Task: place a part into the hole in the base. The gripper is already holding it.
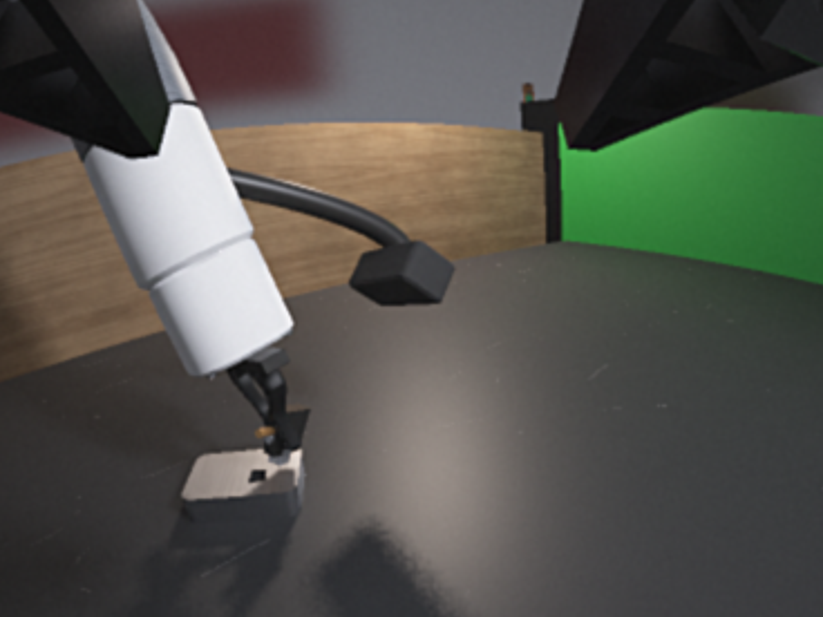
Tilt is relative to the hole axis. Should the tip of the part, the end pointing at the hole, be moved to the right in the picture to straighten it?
Yes
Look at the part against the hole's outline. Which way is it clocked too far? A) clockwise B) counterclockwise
A
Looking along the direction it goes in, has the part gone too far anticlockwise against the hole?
No
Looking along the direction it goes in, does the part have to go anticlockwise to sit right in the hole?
Yes
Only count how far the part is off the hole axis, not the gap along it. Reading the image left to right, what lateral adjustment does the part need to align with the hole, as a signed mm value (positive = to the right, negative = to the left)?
-12.3 mm
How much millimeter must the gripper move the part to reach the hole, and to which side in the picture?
12.3 mm to the left
